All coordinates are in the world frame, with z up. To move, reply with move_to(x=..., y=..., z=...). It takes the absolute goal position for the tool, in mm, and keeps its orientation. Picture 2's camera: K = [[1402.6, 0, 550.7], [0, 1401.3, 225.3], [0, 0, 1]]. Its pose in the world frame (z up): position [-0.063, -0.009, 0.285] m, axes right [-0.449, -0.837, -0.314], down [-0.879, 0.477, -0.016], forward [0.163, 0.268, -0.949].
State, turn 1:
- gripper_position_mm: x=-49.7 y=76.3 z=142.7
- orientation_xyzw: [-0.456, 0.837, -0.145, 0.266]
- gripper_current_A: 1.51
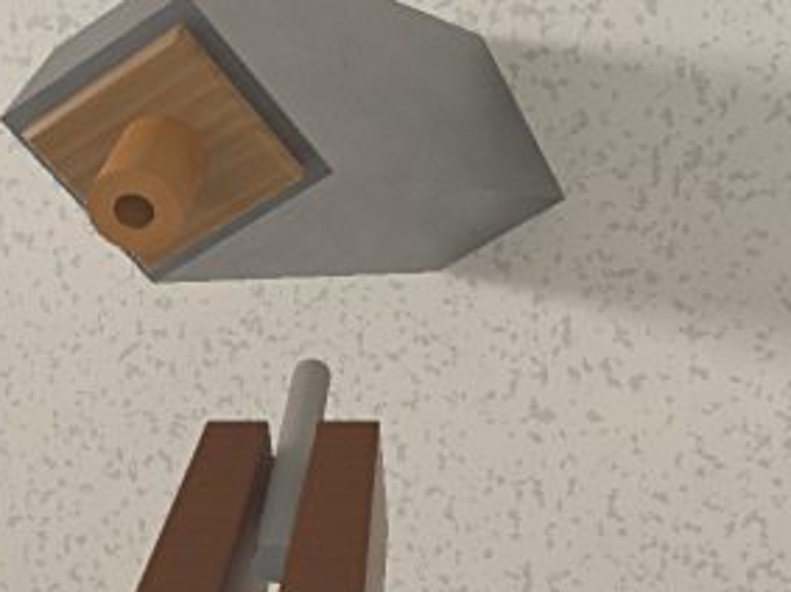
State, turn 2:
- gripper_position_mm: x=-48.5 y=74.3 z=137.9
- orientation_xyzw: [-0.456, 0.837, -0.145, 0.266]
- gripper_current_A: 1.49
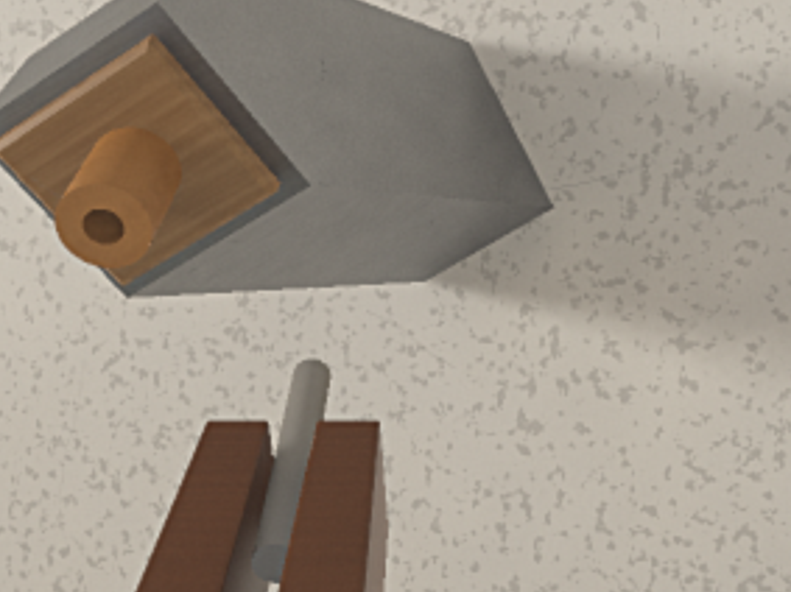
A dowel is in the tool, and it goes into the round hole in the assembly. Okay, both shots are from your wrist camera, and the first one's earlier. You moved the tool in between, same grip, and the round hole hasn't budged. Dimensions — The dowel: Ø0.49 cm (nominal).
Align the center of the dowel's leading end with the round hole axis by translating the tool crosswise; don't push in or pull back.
move_to(x=-23.0, y=83.5, z=156.0)

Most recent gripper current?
1.49 A

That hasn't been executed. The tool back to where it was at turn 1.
move_to(x=-49.7, y=76.3, z=142.7)

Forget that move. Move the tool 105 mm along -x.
move_to(x=-153.5, y=74.3, z=137.9)
